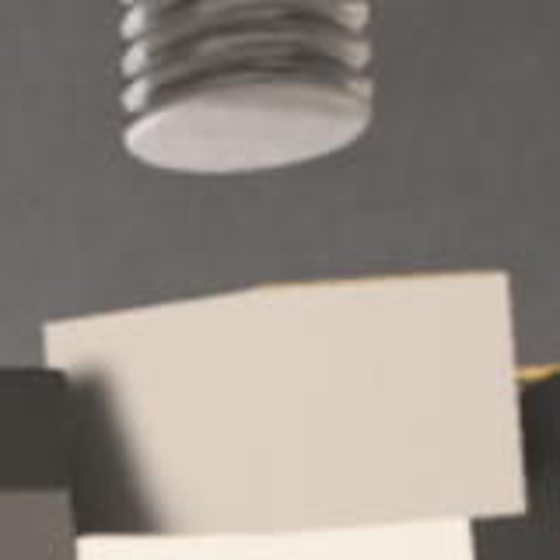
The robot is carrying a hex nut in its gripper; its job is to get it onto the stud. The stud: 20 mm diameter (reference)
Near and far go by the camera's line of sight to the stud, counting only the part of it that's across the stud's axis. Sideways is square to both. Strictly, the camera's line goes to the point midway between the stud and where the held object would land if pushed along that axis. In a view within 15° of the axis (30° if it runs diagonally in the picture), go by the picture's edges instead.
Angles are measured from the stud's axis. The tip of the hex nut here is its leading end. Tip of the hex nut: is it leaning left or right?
Left.
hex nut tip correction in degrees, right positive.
2.3
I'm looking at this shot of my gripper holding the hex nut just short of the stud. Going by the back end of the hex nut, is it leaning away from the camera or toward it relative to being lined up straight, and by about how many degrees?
Away from the camera, 7.8°
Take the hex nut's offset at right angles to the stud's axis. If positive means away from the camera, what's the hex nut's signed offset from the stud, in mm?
-4.1 mm
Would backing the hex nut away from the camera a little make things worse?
No
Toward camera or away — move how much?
4.1 mm away from the camera.
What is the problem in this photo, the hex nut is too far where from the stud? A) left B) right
B
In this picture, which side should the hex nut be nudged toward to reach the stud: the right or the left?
It should be nudged toward the left.
